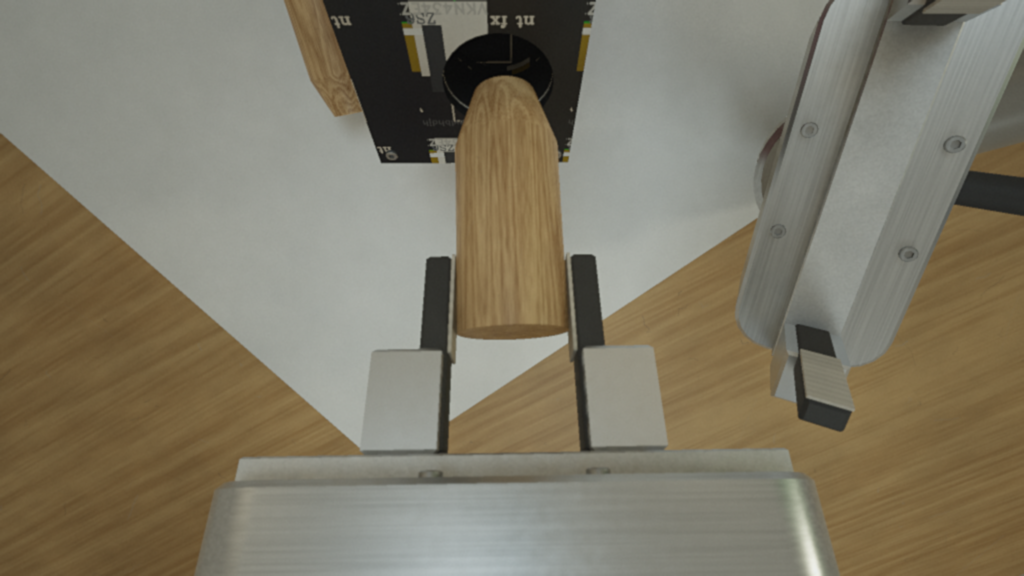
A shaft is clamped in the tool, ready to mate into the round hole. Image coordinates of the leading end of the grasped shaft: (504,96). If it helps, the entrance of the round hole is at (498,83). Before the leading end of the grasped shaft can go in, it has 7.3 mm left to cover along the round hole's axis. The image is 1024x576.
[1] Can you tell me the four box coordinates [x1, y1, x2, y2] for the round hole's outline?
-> [442, 33, 553, 124]
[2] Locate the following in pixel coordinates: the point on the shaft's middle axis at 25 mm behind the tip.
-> (506,168)
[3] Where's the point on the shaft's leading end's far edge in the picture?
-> (504,114)
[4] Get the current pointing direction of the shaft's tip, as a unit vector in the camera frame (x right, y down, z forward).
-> [-0.04, -0.97, 0.23]
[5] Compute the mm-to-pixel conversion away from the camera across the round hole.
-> 2.5
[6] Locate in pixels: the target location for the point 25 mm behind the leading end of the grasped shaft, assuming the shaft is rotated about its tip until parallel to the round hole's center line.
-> (504,157)
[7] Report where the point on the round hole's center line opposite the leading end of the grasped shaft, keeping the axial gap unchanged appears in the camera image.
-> (498,100)
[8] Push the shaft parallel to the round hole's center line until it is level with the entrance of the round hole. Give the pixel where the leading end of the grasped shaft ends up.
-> (504,80)
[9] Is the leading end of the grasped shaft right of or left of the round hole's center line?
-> Right
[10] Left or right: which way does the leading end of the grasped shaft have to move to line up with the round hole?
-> Left
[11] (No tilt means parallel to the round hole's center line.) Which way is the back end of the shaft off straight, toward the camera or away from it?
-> Away from the camera, by 12°.
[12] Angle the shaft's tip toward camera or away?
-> away
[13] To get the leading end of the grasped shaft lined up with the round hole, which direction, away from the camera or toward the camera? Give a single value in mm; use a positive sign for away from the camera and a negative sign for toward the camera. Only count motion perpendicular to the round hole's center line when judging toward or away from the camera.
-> +1.6
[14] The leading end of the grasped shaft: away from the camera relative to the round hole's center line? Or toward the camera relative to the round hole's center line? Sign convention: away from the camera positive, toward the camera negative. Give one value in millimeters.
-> -1.6
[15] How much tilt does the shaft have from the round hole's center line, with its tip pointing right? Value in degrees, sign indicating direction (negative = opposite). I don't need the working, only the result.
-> -1
